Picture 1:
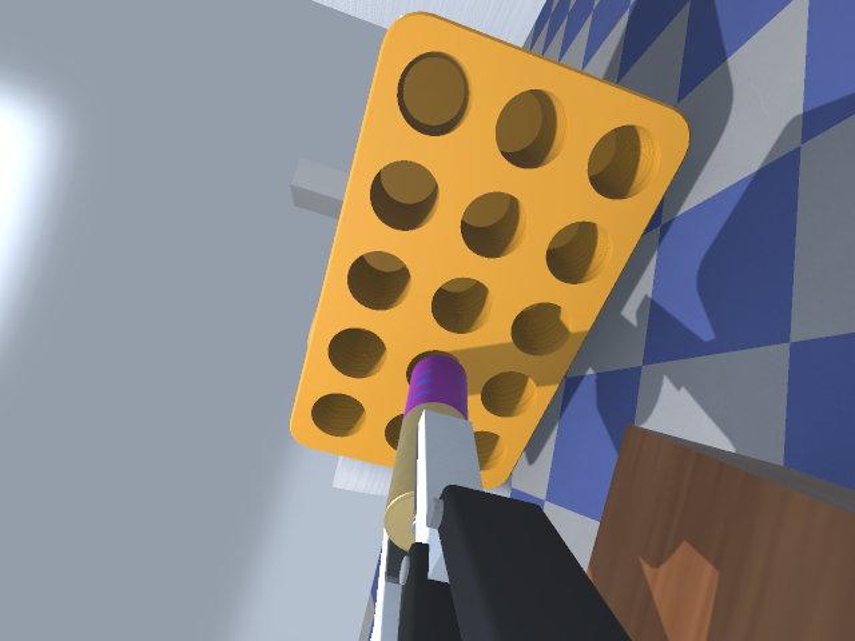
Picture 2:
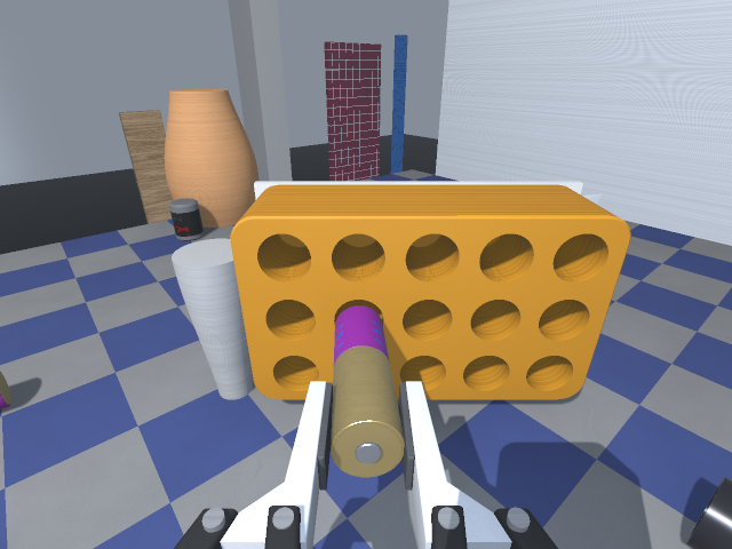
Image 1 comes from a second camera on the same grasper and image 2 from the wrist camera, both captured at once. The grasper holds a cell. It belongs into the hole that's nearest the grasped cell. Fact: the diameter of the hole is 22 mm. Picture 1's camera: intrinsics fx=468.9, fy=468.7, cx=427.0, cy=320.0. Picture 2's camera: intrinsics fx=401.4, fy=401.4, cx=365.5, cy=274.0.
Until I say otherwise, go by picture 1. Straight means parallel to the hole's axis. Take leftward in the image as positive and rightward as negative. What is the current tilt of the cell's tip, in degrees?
-4°
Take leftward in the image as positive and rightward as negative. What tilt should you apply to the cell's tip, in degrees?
4°
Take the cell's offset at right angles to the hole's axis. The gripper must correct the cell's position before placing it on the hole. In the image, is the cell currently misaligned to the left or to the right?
To the right
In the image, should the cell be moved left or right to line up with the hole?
Left
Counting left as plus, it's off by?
-1.5 mm
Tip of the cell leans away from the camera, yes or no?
Yes
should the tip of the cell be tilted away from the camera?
no
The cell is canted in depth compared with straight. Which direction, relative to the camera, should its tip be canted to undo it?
Toward the camera
